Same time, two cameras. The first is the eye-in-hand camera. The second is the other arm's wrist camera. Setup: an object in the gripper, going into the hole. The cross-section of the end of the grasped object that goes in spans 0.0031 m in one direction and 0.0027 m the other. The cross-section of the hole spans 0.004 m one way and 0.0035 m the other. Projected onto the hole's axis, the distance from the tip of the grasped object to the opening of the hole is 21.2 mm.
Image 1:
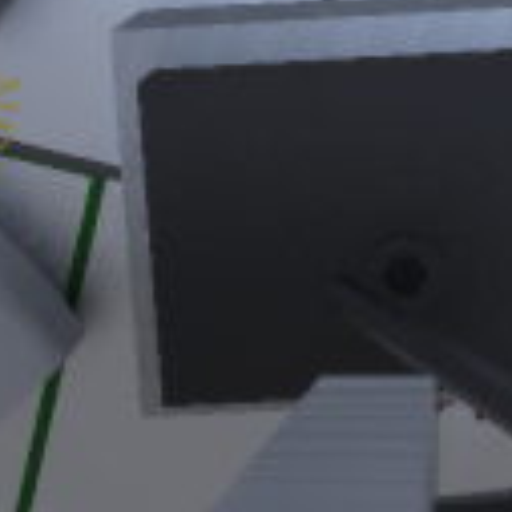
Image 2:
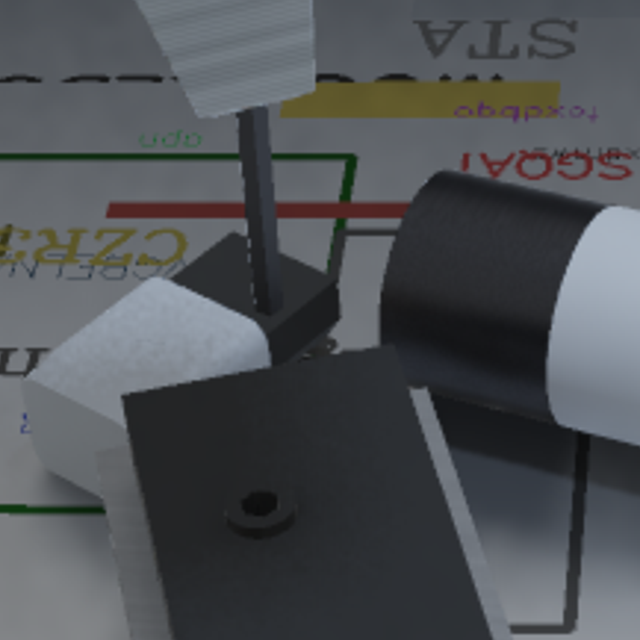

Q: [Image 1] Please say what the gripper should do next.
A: Tilt the object's rear end 22 degrees to the left, pivoting on its tip. Twist it 4 degrees anticlockwise, as seen from its rear end. Shift the object 4.4 mm to the right and 3.5 mm toward the bottom of the picture. Then slide it straight in.
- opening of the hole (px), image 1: x=405, y=276
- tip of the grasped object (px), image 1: x=339, y=291
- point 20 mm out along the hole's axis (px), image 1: x=396, y=332
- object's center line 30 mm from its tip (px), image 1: x=480, y=385
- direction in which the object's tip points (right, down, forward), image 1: [-0.36, -0.12, 0.92]
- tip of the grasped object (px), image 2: x=268, y=303
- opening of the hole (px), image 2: x=260, y=503
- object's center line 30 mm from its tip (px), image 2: x=252, y=128
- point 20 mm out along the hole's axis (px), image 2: x=238, y=347
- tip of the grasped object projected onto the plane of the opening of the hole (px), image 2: x=290, y=468
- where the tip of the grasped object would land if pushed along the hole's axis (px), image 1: x=354, y=236
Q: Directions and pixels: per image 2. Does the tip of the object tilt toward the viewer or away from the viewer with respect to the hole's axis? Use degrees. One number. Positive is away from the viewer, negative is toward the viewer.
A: 22
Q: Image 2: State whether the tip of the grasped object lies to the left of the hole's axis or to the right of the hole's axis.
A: right
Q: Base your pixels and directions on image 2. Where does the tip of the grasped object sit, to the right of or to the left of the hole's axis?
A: right
